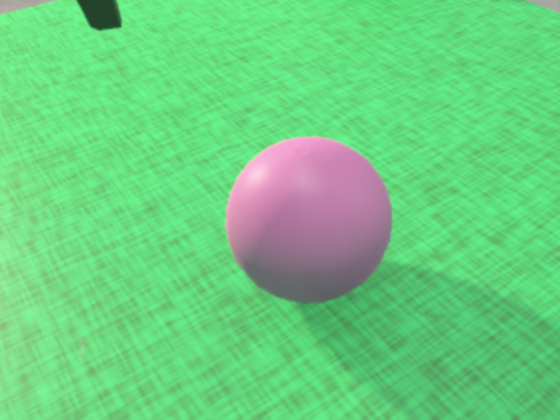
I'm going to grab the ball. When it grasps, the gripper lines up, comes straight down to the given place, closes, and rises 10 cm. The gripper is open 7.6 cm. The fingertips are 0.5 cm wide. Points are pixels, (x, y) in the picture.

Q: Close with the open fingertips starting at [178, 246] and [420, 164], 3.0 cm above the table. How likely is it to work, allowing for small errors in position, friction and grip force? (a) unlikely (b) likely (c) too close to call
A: b
